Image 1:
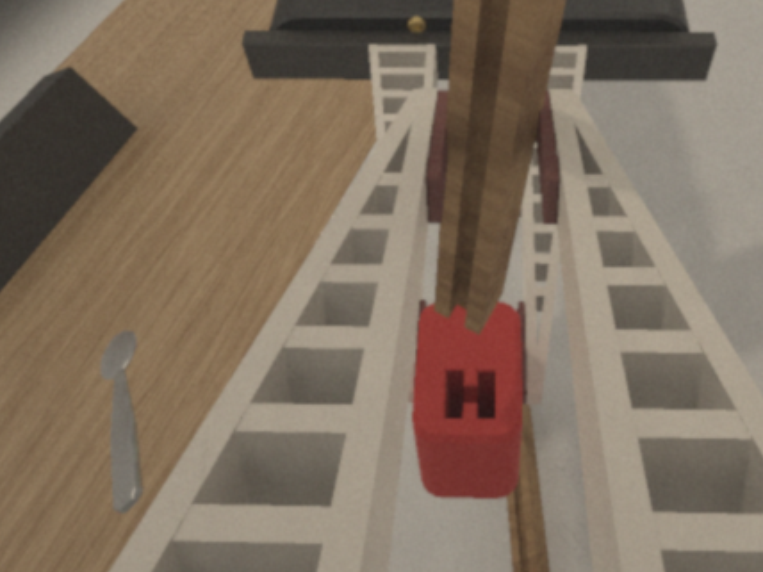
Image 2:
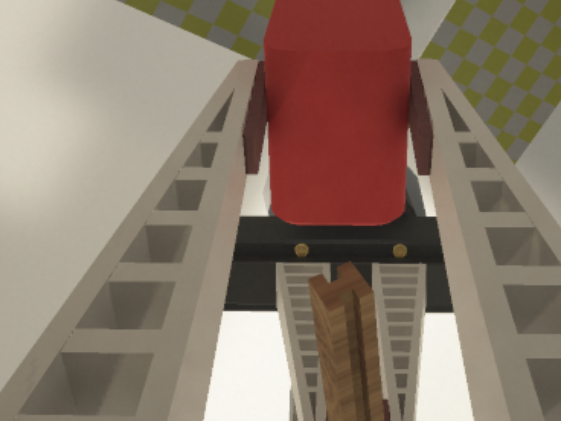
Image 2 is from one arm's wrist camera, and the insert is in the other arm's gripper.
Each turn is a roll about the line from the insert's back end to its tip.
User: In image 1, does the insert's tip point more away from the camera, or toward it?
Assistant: Away
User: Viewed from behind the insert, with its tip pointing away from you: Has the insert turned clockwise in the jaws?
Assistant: Yes
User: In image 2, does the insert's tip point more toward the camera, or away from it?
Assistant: Toward
